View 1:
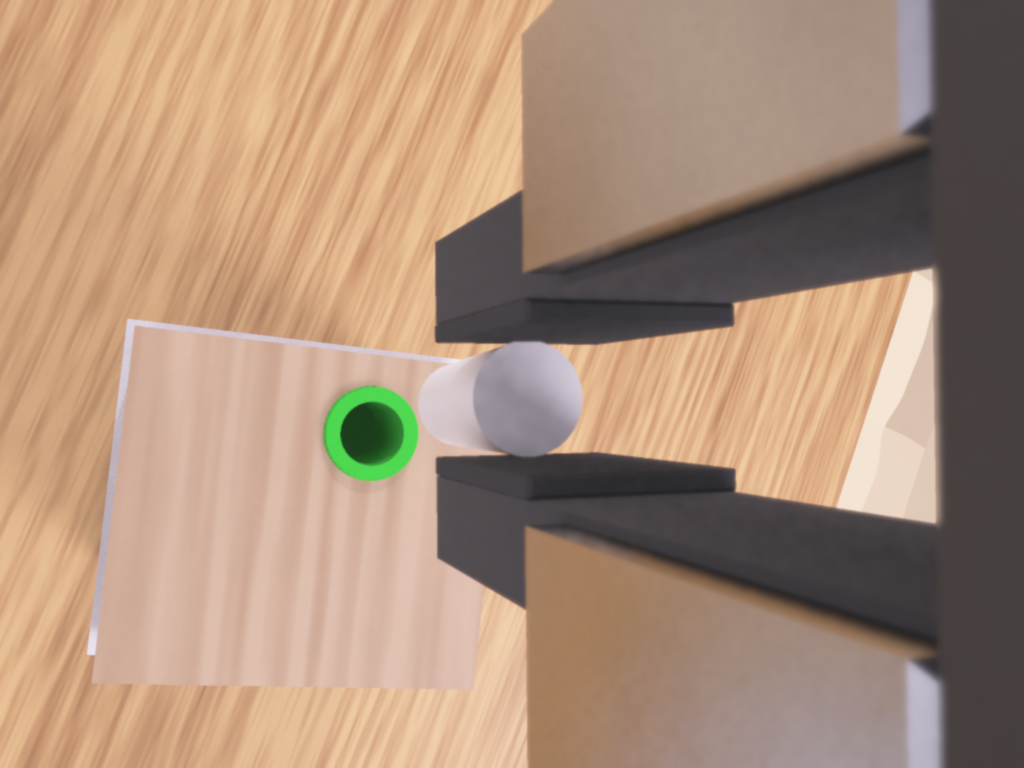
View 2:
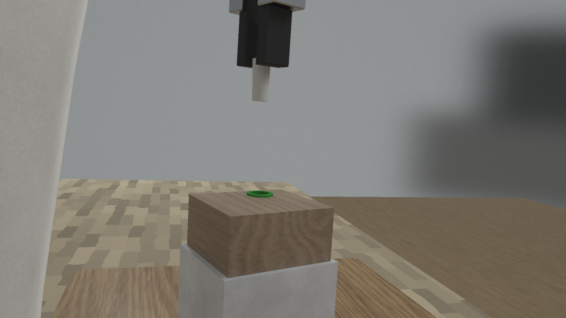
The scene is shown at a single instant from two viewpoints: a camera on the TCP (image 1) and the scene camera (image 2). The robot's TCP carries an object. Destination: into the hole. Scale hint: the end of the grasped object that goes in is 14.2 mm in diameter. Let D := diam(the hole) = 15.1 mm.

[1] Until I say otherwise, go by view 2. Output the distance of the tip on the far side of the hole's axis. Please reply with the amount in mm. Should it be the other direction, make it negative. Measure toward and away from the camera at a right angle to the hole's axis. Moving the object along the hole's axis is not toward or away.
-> +6.1
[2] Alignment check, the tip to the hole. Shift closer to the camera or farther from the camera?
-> Closer
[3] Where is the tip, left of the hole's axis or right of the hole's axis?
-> Left
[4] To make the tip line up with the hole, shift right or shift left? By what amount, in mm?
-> 3.9 mm right
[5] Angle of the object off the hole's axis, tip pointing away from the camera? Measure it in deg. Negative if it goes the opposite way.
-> -1.5
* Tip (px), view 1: (458, 404)
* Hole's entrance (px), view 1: (372, 433)
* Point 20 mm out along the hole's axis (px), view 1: (389, 436)
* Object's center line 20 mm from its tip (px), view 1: (495, 401)
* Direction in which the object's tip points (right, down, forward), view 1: [-0.32, 0.04, 0.95]
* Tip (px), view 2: (260, 101)
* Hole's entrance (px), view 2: (259, 192)
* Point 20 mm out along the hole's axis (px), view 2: (261, 168)
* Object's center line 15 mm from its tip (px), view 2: (260, 82)
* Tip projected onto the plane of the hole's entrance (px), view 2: (255, 191)
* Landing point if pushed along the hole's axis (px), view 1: (373, 402)
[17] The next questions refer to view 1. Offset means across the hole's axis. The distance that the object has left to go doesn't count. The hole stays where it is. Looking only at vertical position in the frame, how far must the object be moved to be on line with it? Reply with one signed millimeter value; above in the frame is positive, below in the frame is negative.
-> -7.3 mm
